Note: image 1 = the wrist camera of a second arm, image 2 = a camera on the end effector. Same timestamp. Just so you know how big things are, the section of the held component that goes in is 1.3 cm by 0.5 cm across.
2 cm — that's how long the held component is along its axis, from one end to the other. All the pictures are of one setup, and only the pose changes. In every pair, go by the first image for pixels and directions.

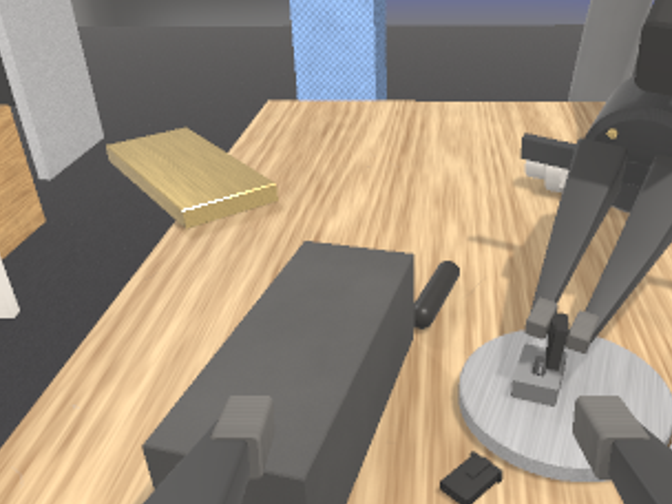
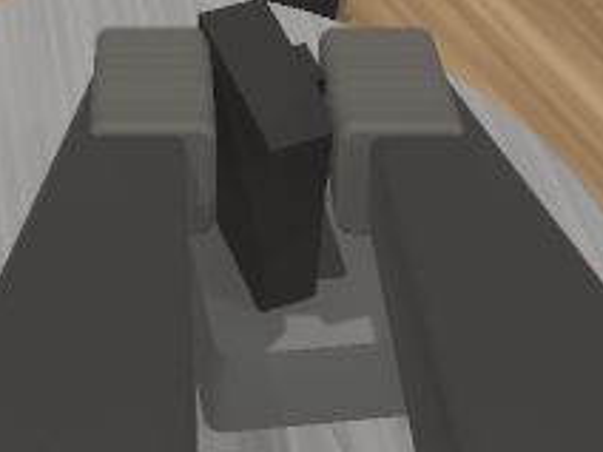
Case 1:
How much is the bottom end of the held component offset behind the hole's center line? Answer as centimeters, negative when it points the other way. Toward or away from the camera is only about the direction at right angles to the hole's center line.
0.3

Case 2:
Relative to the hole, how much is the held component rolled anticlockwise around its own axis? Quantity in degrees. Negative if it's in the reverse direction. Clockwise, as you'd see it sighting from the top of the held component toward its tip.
11
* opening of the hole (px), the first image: (540, 365)
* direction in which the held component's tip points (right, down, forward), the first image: [-0.08, 0.87, 0.48]
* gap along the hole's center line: 0.1 cm

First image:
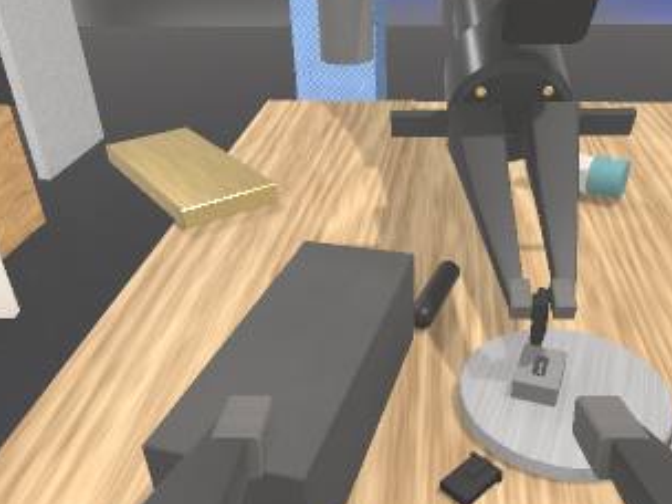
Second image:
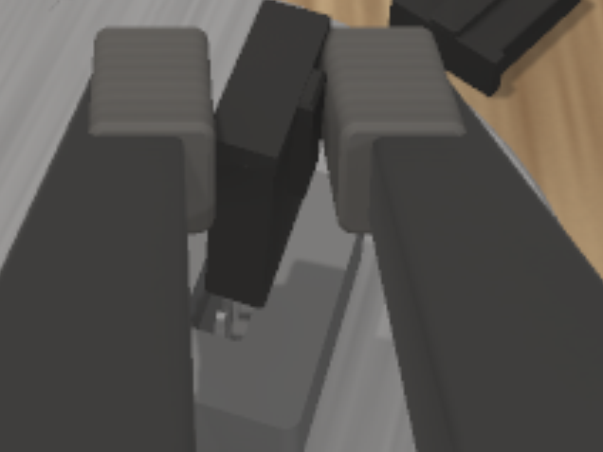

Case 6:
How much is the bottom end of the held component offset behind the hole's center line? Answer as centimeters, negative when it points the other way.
0.5

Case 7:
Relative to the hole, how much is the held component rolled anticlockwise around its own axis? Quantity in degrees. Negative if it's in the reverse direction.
-1
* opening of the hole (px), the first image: (540, 365)
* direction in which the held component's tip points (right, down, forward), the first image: [0.03, 0.87, 0.49]
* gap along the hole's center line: 1.1 cm

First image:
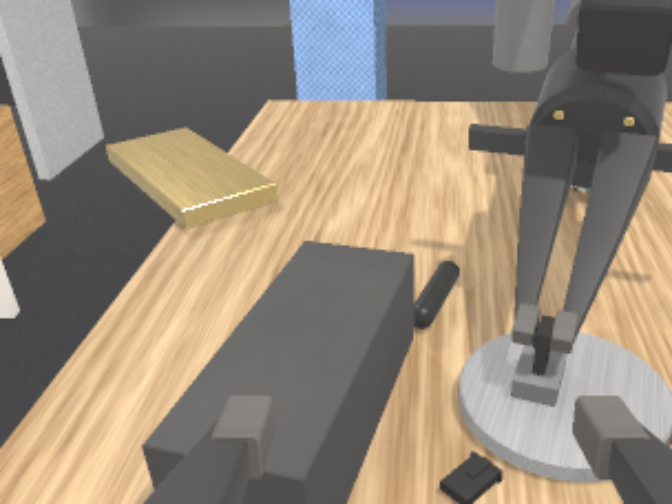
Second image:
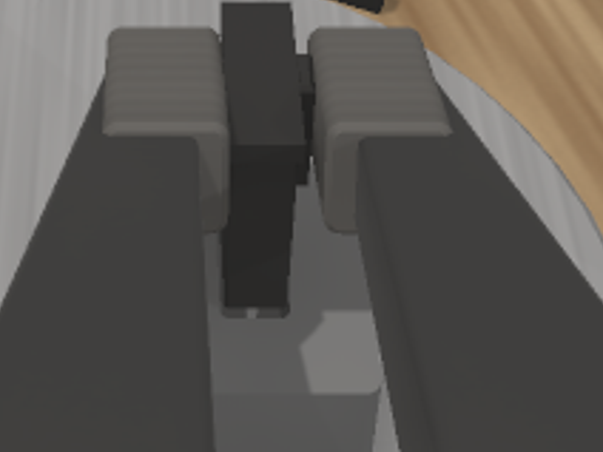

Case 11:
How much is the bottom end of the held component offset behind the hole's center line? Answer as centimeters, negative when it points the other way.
0.0

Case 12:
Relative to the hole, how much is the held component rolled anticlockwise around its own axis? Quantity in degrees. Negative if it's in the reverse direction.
0
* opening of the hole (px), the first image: (540, 365)
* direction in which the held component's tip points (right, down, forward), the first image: [0.02, 0.85, 0.53]
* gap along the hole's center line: 0.1 cm

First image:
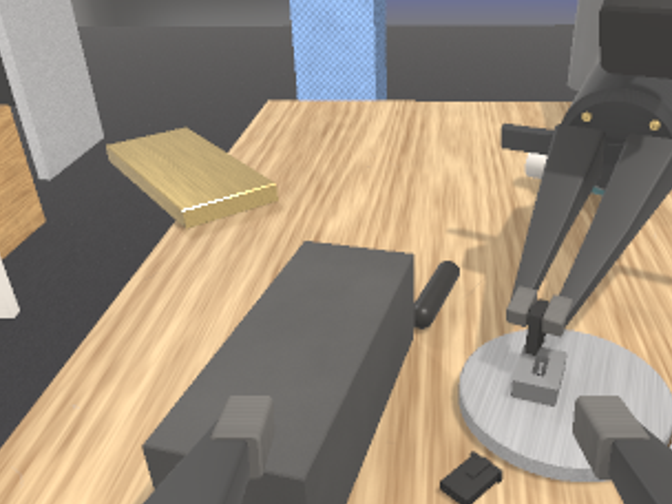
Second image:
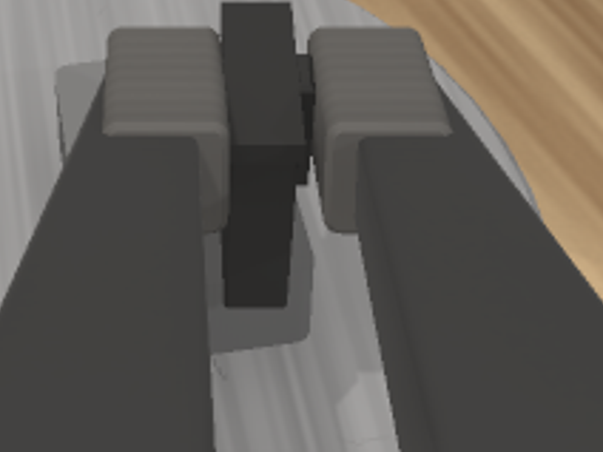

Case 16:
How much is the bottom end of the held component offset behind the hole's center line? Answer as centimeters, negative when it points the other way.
1.1

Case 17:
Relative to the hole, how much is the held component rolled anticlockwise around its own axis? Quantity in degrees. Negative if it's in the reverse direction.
-9
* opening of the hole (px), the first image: (540, 365)
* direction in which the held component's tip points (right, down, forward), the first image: [0.01, 0.87, 0.50]
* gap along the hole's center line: 0.1 cm

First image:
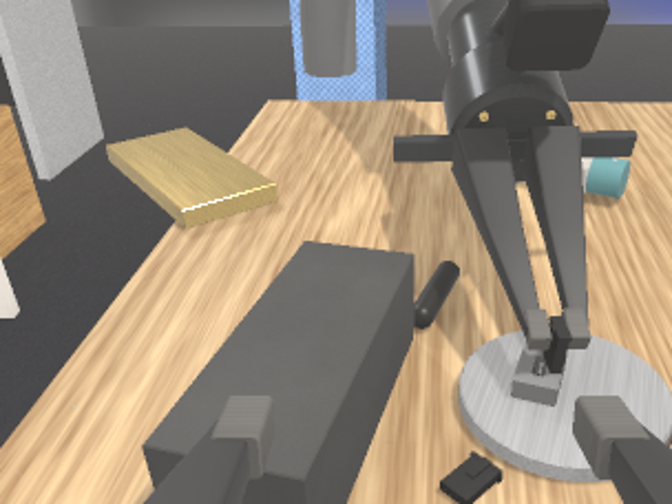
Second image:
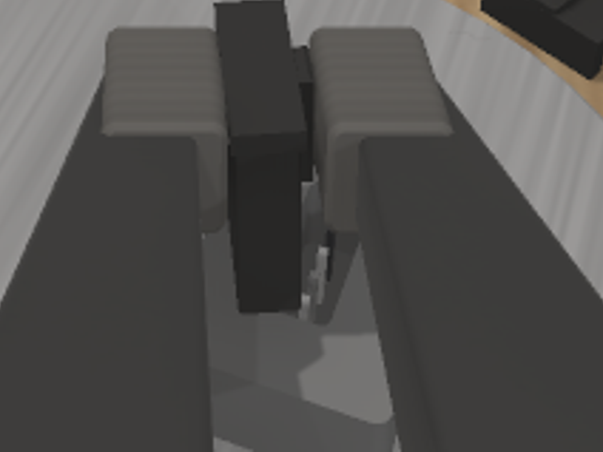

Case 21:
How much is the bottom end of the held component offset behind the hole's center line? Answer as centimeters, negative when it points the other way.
0.2

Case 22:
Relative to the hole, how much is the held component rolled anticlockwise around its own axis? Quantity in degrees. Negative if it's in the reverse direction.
24
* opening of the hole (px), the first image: (540, 365)
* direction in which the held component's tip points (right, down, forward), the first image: [-0.03, 0.81, 0.58]
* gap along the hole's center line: 0.1 cm

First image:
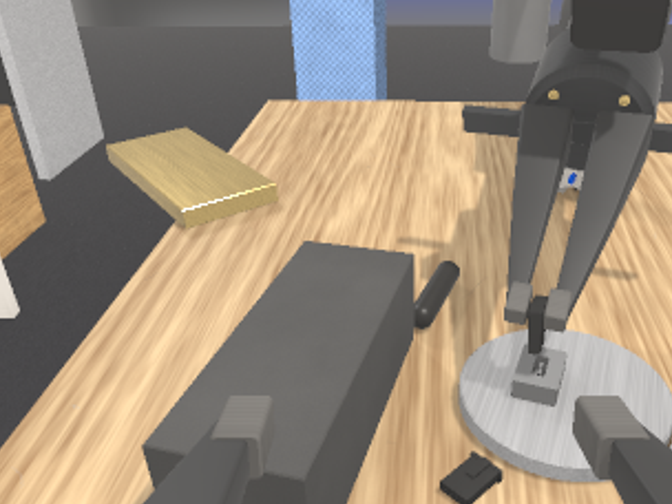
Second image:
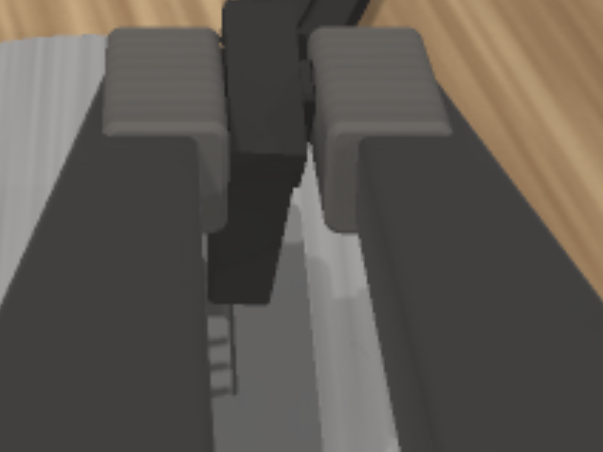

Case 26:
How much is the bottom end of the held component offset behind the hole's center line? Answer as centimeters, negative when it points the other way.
-0.1

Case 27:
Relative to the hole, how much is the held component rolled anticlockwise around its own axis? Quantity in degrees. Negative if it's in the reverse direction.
0
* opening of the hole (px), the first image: (540, 365)
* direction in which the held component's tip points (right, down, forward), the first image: [0.07, 0.88, 0.47]
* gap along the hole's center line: 1.0 cm
